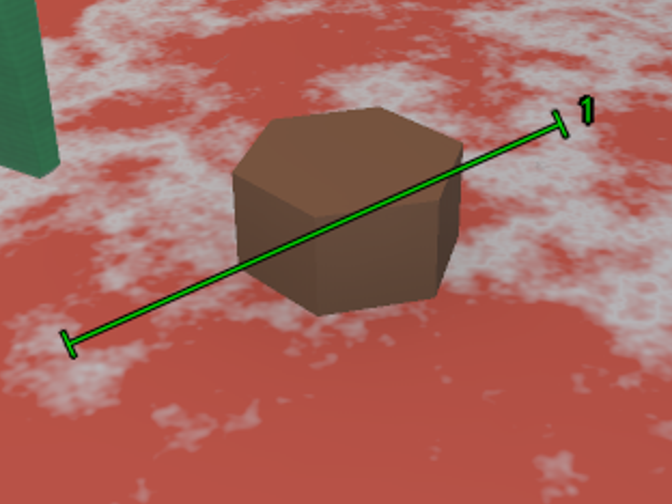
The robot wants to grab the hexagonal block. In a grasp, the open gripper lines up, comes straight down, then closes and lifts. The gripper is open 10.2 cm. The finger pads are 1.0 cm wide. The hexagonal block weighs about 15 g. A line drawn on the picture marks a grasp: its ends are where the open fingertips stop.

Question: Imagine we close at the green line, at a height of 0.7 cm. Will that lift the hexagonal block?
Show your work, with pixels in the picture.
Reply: Open fingertips: (68, 344) and (560, 124)
Way in: clear.
The fingers overlap it by 1.1 cm from their tips.
Width at the pads: 3.2 cm
Once gripped, the pads press on it head-on.
Weight: about 15 g
Center of mass: (350, 205), 0.0 cm horizontally from the middle of where it's gripped
The pads can hold that.
Answer: Yes.
